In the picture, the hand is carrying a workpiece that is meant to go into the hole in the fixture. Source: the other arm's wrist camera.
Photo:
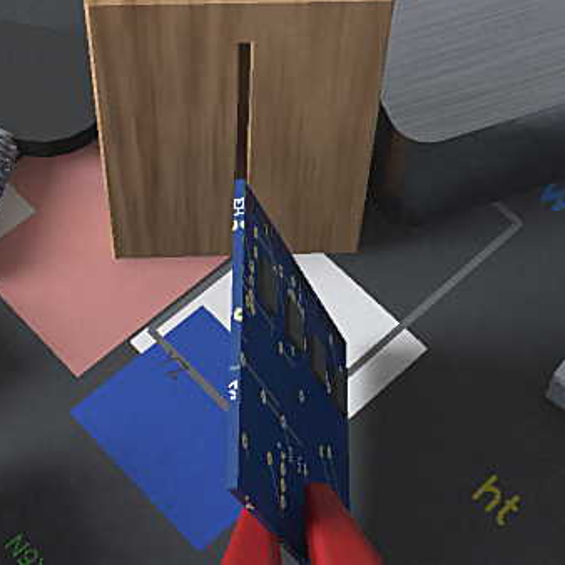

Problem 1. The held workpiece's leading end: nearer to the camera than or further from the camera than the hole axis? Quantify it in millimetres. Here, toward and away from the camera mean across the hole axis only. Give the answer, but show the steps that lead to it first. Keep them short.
Leading end at x=296, y=268, hole at x=242, y=152
Gap along the axis ≈ 20.5 mm
Pushed straight in, it lands at x=289, y=167
Its miss has a component of 17.5 px further from the camera
Scale that way ≈ 3.16 px/mm
Offset = 17.5 / 3.16 = 5.5 mm
=> Further, 5.5 mm
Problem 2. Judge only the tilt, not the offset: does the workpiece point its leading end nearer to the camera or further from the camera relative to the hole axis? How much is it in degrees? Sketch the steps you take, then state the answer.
Leading end at x=296, y=268
30 mm back along its center line: x=295, y=436
If it were straight, that would be at x=306, y=433
The difference has a component of 2.4 px further from the camera
At about 2.57 px/mm, that's 2.4 / 2.57 = 0.9 mm
Its tail end leans asin(0.9 / 30) = 2° that way, so its leading end points nearer to the camera
=> Nearer, 2 degrees
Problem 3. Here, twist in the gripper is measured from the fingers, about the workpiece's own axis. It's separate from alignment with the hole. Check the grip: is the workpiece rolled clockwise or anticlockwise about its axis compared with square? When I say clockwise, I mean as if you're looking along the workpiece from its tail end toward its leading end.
Anticlockwise
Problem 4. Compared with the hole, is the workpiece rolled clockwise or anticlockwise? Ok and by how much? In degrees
Anticlockwise, 19 degrees
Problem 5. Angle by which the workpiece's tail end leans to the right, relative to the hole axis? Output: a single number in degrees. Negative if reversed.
-3
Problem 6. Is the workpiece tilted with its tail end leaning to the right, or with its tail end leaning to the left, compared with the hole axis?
Left
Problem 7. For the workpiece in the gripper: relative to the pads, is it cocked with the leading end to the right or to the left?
Right
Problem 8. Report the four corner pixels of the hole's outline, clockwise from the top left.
x=238, y=46, x=251, y=46, x=245, y=240, x=235, y=240
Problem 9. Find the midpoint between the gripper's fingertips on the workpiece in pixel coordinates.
x=287, y=499
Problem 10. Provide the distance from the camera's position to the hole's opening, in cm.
26.4 cm
